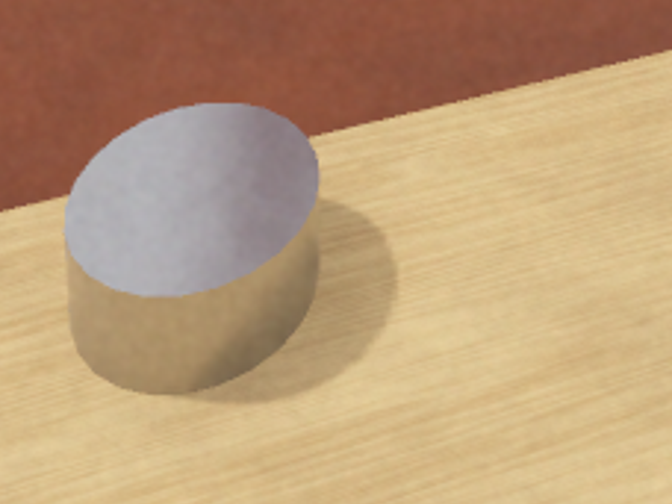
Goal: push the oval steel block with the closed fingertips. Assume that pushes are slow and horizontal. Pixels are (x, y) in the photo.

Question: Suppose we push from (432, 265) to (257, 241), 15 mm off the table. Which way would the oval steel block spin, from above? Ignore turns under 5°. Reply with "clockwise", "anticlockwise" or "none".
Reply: none
